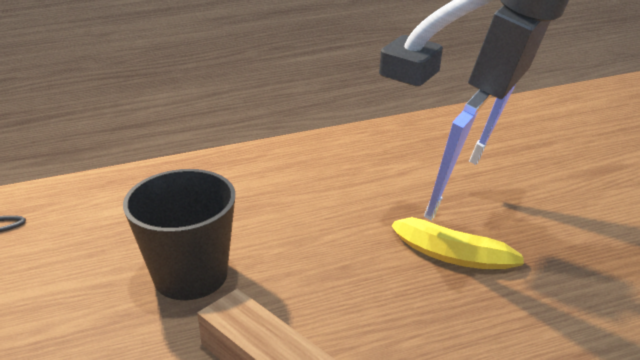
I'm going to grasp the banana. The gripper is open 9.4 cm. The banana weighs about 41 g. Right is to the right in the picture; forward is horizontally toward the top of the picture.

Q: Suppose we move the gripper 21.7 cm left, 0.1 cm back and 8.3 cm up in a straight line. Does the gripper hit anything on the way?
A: No
